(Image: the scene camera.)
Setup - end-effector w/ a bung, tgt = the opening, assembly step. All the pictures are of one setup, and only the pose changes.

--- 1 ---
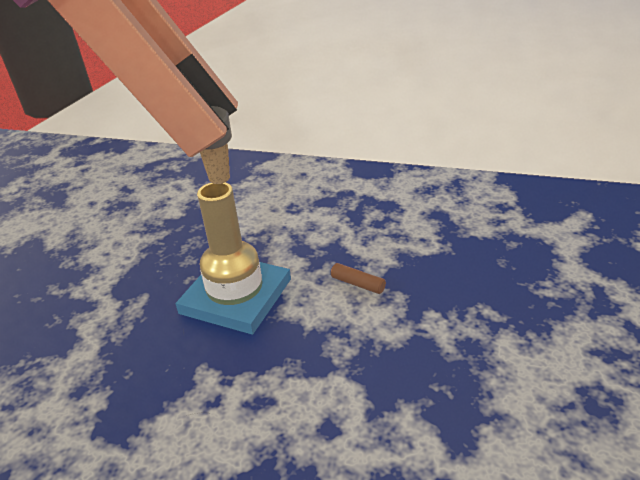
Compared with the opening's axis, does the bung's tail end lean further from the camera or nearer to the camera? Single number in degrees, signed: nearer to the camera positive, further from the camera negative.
5

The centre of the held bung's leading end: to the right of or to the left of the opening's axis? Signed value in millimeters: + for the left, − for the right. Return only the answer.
-4
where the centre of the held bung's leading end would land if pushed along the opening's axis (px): (221, 190)
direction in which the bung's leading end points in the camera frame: [0.04, 0.75, 0.66]

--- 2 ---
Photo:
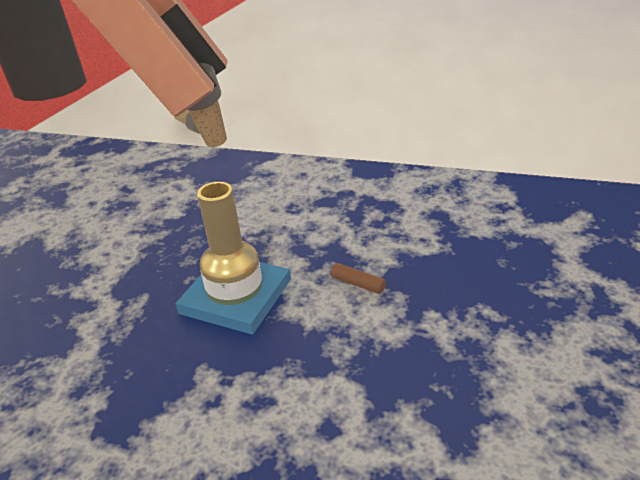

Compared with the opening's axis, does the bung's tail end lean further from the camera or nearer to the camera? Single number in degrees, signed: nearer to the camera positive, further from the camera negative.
7

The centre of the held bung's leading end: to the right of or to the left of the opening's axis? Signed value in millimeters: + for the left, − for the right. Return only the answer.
-5
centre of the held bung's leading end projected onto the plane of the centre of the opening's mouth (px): (226, 195)
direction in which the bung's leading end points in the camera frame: [0.17, 0.69, 0.70]

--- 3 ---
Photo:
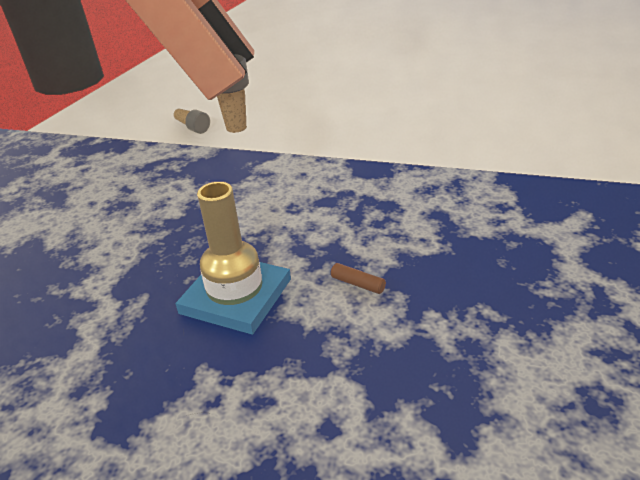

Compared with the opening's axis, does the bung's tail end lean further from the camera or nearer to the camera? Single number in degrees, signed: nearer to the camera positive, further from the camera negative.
0

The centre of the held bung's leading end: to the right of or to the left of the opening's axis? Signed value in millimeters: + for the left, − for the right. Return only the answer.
-17
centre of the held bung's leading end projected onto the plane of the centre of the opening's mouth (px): (243, 169)
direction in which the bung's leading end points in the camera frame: [0.06, 0.80, 0.60]

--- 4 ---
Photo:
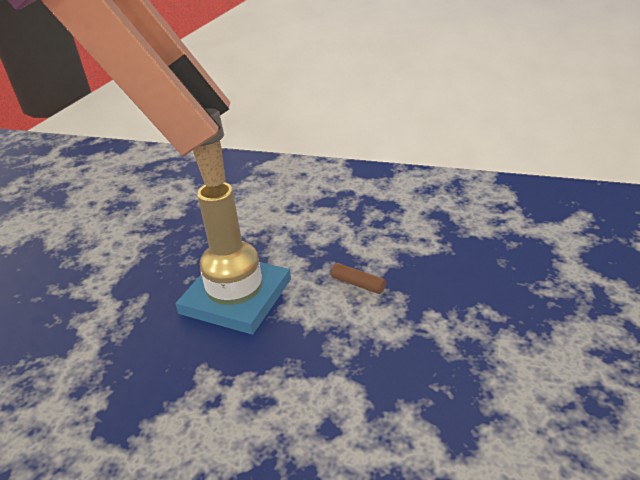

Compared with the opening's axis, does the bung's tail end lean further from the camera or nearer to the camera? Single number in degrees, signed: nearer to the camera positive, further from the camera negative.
-9

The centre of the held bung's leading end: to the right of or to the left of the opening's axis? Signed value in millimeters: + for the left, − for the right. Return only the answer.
-1
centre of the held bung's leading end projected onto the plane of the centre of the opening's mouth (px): (217, 191)
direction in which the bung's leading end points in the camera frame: [0.14, 0.87, 0.47]

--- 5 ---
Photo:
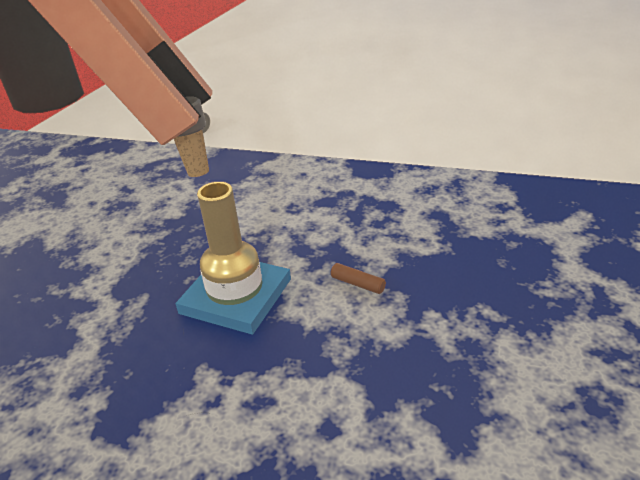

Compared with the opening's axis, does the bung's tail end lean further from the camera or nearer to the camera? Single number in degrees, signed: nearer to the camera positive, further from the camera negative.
-7

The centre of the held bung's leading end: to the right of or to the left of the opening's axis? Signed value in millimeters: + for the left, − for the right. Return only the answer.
6
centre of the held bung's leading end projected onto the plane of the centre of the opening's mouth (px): (203, 195)
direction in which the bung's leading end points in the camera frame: [0.15, 0.85, 0.51]

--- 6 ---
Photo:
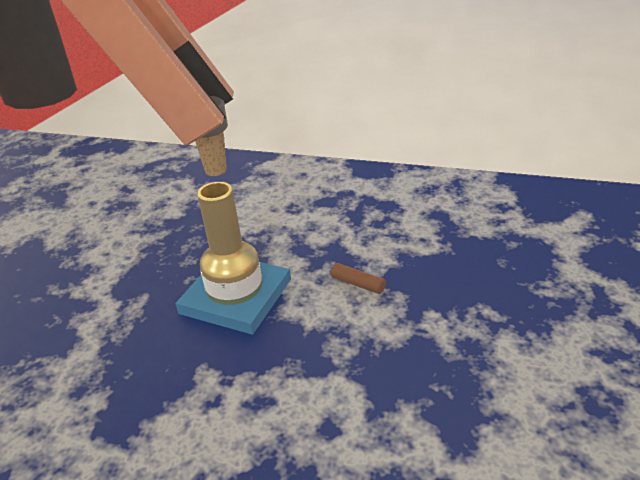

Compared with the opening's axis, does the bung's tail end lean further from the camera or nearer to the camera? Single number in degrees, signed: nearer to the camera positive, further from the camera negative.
0

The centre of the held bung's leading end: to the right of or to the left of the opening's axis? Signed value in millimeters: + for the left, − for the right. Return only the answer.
-3
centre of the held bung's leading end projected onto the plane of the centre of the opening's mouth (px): (220, 192)
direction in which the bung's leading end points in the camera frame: [0.06, 0.80, 0.60]

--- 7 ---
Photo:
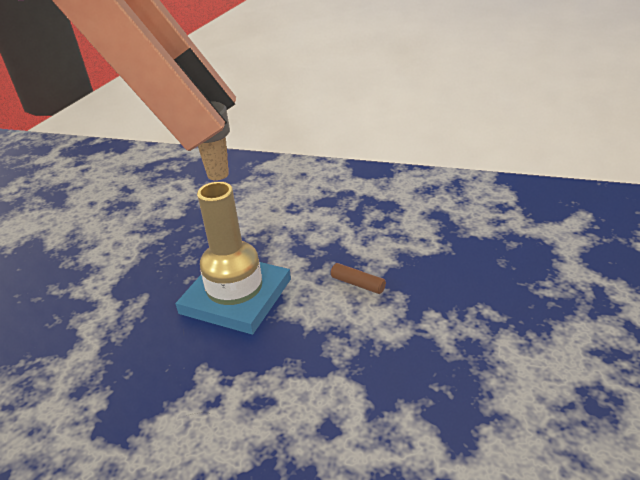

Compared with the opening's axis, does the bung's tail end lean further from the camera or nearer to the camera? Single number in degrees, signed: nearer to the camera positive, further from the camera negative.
0

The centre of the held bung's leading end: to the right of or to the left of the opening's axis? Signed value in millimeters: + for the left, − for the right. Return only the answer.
-3
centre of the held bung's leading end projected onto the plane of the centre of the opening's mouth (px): (221, 190)
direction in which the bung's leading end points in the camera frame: [0.06, 0.80, 0.60]

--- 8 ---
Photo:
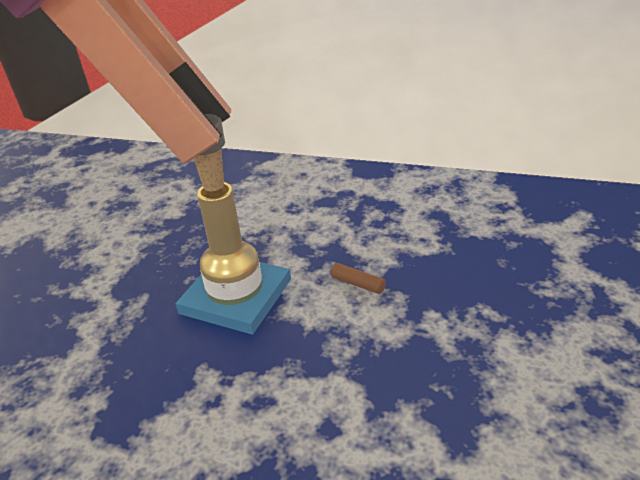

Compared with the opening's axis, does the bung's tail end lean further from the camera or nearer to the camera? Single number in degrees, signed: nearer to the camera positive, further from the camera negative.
0

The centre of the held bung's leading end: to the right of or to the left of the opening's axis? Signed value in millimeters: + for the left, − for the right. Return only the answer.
0
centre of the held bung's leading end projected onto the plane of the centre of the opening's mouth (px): (214, 190)
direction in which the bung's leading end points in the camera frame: [0.06, 0.80, 0.60]
